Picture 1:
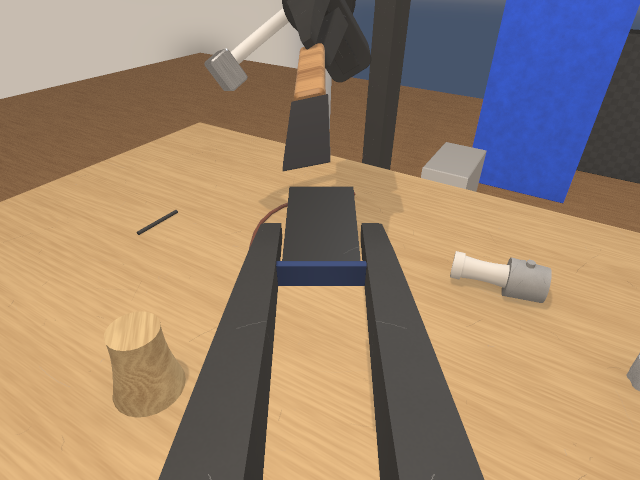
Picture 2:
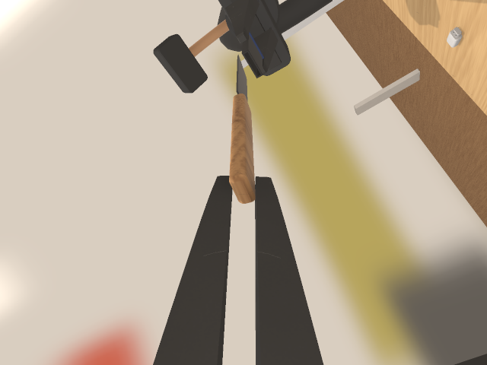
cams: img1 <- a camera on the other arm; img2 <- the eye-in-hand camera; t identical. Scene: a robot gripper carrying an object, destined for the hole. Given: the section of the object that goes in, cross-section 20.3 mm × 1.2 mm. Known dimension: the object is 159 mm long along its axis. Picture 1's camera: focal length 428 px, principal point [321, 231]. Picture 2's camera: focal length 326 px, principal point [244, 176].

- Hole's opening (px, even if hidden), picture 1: [321, 192]
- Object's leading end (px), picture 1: [306, 166]
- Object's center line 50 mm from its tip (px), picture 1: [308, 115]
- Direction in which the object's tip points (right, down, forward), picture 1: [0.00, 0.63, -0.78]
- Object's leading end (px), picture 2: [242, 66]
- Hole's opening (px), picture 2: [252, 64]
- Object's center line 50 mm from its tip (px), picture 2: [242, 91]
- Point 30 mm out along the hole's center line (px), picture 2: [252, 78]
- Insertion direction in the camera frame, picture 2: [0.02, -0.63, 0.78]
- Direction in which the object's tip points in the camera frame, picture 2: [-0.01, -0.62, 0.79]
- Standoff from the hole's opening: 9.4 mm
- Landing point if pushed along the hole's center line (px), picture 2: [242, 62]
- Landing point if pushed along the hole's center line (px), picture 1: [305, 179]
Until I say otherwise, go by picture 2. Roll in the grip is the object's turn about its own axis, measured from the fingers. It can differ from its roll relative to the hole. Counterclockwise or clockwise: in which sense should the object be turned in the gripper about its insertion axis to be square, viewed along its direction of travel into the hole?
Clockwise
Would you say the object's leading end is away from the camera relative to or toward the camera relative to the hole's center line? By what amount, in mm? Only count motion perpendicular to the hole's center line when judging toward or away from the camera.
Toward, 1.7 mm
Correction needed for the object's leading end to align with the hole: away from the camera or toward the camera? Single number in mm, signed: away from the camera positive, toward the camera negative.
1.7
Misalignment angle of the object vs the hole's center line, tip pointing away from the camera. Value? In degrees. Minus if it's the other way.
1
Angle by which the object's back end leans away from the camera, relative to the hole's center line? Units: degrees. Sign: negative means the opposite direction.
-1
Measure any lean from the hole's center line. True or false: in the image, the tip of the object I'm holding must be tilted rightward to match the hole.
True
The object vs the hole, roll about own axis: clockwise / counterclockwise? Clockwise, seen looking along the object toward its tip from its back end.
Clockwise
